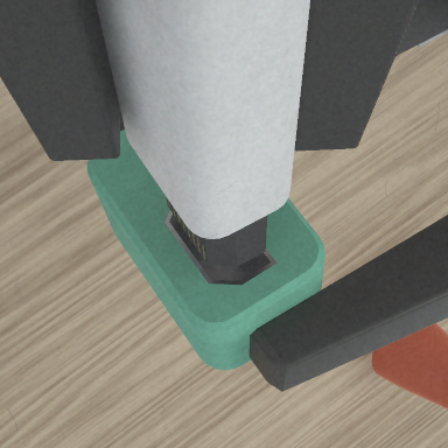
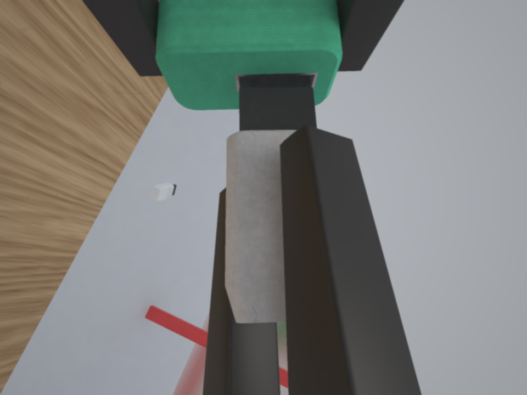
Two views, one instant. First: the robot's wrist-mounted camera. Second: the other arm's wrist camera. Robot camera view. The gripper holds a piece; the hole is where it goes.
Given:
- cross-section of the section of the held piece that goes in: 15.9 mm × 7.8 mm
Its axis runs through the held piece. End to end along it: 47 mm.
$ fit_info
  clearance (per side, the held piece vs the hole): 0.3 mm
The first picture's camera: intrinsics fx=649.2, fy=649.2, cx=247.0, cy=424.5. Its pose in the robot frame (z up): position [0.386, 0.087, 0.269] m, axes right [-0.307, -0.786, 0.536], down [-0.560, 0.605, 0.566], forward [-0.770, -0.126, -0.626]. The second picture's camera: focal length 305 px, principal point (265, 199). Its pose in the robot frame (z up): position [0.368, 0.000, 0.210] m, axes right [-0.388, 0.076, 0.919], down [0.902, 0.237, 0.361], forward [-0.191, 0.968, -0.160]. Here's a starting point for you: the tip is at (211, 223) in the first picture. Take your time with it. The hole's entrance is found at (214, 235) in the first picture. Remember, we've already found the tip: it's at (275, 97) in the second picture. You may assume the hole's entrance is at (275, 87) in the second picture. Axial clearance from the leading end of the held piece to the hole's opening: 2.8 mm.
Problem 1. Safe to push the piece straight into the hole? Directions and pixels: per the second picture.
Not yet. Swing the piece's back end 4.3° away from the viewer, pivoting on its tip. Then push it straight in.
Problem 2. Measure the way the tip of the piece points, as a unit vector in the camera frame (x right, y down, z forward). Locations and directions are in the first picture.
[-0.01, 0.31, 0.95]
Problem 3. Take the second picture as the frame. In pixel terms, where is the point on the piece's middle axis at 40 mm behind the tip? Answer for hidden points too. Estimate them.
(283, 279)
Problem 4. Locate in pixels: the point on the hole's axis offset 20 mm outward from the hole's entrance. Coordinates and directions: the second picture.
(279, 169)
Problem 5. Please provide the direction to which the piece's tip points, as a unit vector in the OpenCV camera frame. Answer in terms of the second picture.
[-0.03, -0.95, 0.31]
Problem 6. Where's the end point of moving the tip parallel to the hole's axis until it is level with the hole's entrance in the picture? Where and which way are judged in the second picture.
(274, 87)
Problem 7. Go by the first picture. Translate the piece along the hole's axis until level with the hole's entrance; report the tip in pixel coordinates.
(213, 234)
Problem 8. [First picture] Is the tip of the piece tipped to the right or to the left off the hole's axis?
Left
